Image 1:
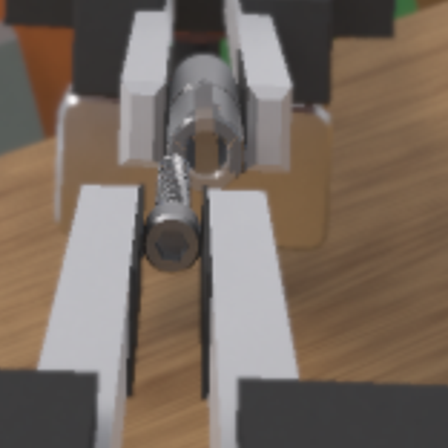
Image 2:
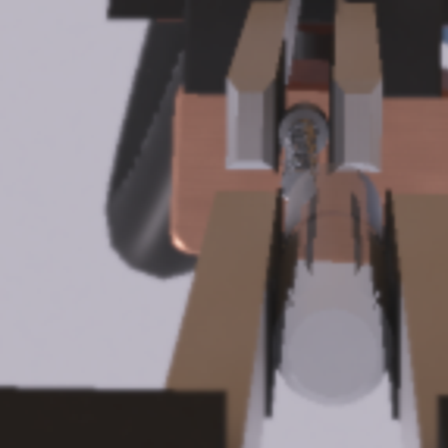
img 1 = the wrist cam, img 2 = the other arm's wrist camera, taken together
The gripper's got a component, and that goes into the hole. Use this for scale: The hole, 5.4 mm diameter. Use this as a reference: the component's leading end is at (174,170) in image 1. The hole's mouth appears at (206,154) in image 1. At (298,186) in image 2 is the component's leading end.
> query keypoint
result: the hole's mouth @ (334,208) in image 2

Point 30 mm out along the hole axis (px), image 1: (209,248)
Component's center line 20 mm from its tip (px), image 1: (172,233)
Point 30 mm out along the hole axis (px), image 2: (335,124)
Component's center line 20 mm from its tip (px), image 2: (304,132)
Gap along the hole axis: 6 mm
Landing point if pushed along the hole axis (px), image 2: (296,207)
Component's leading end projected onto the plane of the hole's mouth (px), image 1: (174,153)
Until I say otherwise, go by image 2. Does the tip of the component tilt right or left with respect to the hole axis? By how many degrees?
0°
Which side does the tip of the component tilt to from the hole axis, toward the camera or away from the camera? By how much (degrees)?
0°
